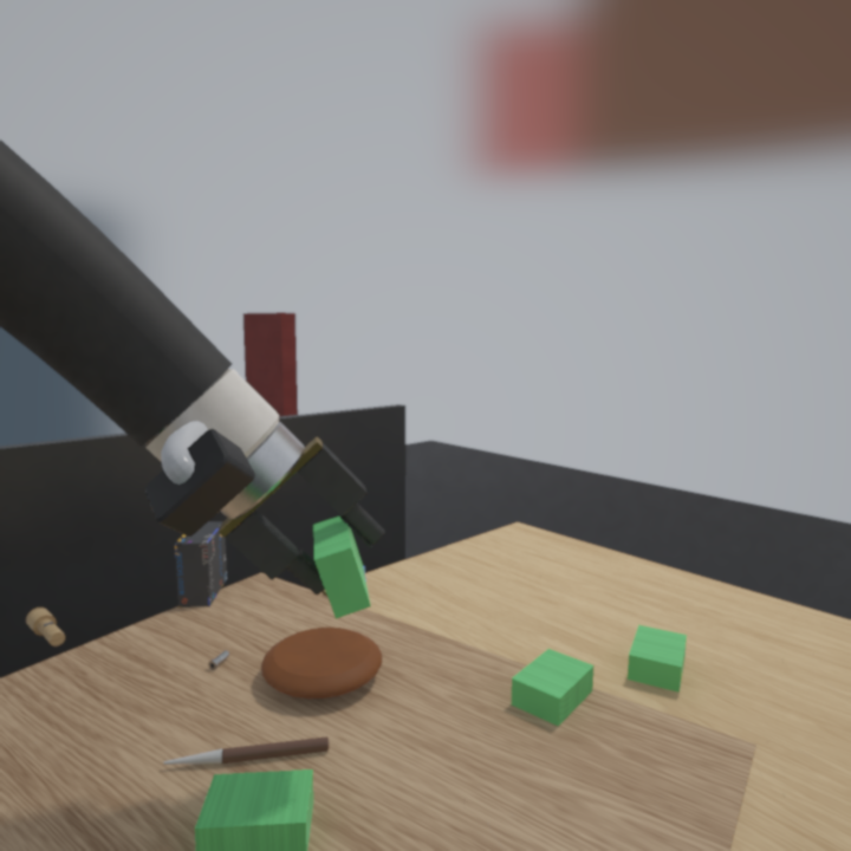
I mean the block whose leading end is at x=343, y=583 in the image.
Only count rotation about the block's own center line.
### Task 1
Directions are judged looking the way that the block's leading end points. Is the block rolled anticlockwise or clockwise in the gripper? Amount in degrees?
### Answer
Anticlockwise, 25.5°
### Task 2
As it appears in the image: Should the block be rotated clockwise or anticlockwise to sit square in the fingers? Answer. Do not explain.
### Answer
Anticlockwise
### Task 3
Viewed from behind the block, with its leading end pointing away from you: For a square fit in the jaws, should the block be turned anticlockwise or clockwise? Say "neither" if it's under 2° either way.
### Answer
Clockwise
